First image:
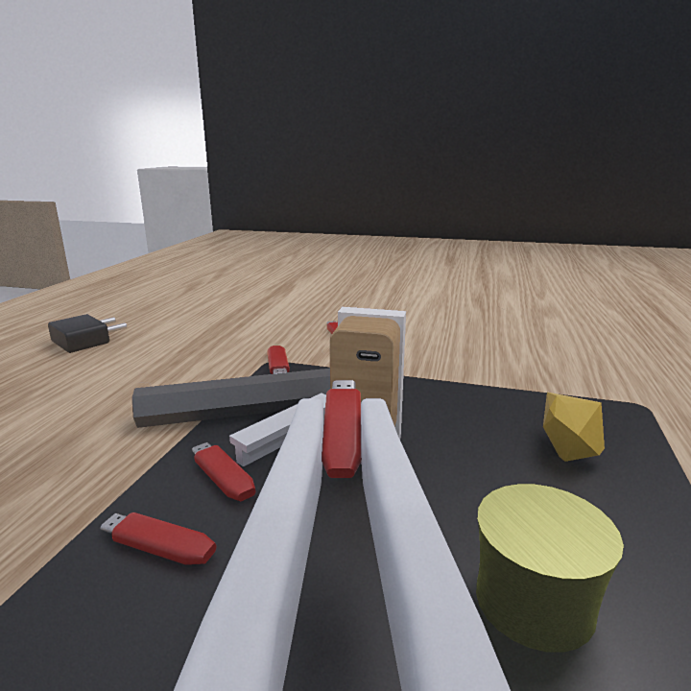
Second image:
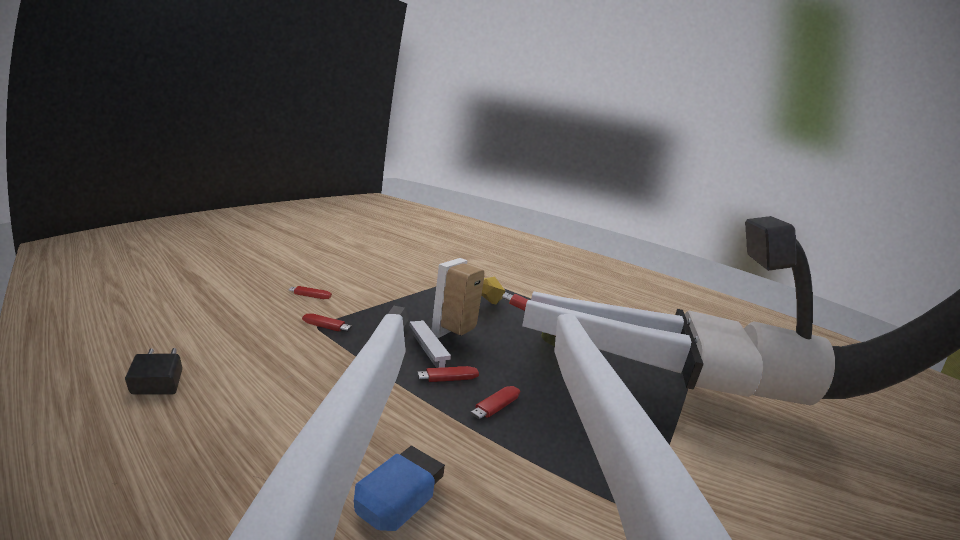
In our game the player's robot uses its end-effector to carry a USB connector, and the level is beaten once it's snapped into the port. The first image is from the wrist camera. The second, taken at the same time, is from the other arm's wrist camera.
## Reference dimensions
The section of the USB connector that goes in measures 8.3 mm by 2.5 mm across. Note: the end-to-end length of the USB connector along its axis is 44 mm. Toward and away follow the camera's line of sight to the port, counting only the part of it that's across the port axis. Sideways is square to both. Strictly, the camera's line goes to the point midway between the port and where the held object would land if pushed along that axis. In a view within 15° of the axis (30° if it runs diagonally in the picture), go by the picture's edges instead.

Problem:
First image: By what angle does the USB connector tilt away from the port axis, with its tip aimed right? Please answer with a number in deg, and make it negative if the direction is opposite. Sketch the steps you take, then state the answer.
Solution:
Tip at (344, 383)
30 mm back along its center line: (342, 439)
If it were straight, that would be at (321, 423)
The difference has a component of 25.8 px right
At about 3.22 px/mm, that's 25.8 / 3.22 = 8.0 mm
Its rear end leans asin(8.0 / 30) = 15° that way, so its tip points left
Answer: -15

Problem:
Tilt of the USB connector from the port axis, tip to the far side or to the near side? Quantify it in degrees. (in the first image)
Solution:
4 degrees to the near side

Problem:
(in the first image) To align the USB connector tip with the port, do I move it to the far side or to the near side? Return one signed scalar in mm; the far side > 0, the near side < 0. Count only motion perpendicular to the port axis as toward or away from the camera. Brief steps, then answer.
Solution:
The first image: tip at (344, 383), port at (368, 355)
The second image: tip at (503, 294), port at (477, 282)
Let g be the gap along the axis, d the offset away from the first image's camera, and s the offset to the right in the first image
s ≈ -3.3 mm
In the first image it looks 12.8 mm out along the axis: 0.42 g + 0.91 d + 0.02 s = 12.8
In the second image it looks 22.1 mm out along the axis: 0.88 g - 0.02 d + 0.47 s = 22.1
Solving: g = 26.9 mm, d = 1.7 mm
Answer: -1.7

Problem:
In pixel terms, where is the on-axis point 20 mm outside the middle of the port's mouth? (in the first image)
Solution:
(358, 375)

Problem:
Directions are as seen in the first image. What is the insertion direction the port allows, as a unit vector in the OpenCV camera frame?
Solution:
[0.24, -0.35, 0.91]

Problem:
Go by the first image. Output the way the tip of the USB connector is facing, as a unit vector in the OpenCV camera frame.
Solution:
[0.02, -0.52, 0.85]

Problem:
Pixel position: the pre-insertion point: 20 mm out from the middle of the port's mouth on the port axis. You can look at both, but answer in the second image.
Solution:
(498, 290)

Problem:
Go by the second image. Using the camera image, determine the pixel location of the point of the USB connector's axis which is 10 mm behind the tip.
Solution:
(515, 300)

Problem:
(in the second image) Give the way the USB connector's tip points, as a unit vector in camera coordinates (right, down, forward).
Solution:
[-0.89, -0.41, 0.23]

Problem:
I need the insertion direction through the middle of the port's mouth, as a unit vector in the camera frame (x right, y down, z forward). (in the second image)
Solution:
[-0.83, -0.29, 0.47]

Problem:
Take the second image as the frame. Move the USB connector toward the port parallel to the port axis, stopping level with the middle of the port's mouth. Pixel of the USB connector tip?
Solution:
(474, 284)

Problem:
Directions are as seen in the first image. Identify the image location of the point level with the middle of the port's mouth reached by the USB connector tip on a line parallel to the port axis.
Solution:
(359, 355)
